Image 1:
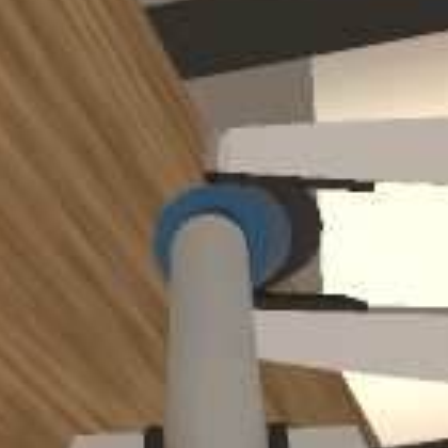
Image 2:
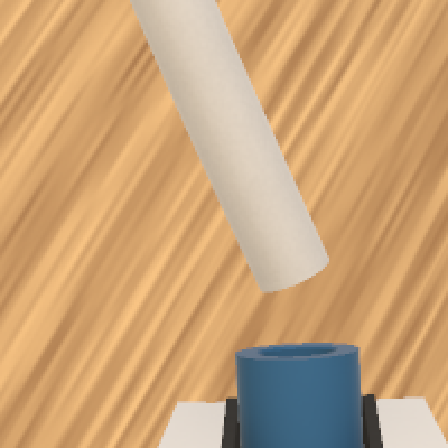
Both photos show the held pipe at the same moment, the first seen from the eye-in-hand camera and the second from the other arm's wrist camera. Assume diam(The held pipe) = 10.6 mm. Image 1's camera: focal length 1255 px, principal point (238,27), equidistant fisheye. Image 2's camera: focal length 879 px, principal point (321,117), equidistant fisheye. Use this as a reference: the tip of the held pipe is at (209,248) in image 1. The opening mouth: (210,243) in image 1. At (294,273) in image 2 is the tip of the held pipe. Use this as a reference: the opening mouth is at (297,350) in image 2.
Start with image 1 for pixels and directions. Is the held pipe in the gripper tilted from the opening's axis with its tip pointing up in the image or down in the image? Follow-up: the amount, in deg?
22° up
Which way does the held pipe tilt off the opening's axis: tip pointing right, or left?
left
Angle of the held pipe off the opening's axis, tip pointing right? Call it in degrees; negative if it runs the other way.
-12
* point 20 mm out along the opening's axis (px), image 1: (180,252)
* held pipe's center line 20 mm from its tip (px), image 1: (211,316)
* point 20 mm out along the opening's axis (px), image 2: (291,211)
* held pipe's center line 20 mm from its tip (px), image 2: (235,144)
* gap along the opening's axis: 11.2 mm
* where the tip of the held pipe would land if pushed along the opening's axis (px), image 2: (298,352)
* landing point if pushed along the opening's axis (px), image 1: (224,244)
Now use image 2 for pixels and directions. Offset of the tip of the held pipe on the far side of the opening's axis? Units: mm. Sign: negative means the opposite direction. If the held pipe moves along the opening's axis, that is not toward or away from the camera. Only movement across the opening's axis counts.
-2.1
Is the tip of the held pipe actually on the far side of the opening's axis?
no
